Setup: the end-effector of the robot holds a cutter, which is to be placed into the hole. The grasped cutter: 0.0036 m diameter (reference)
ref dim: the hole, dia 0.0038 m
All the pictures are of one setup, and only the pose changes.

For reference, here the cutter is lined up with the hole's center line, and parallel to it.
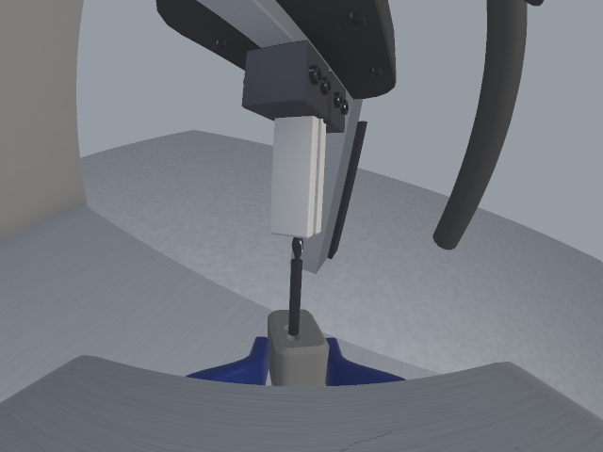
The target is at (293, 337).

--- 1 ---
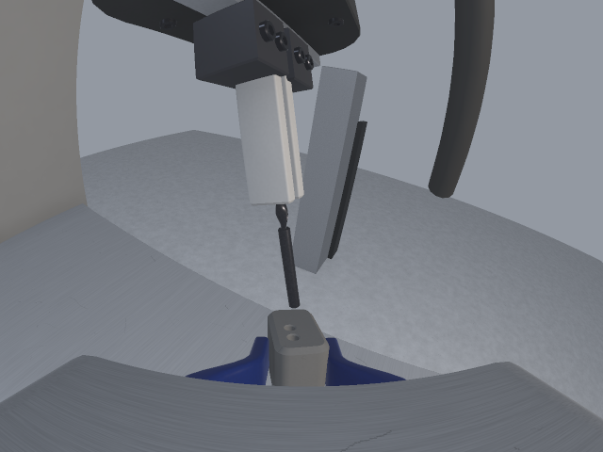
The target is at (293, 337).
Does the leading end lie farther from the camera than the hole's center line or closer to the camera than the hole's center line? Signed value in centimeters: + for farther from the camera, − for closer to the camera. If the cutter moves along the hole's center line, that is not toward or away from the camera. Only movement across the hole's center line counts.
0.00

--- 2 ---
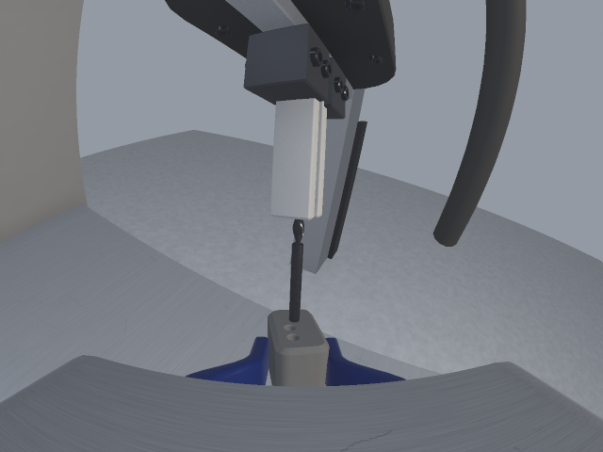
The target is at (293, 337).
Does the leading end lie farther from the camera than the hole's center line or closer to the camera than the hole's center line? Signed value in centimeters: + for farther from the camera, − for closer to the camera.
0.00

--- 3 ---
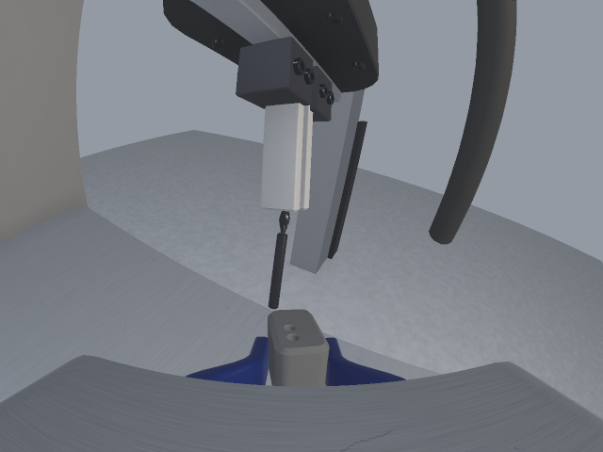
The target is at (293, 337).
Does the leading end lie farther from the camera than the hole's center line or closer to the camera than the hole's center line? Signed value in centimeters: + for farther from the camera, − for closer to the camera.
+0.67
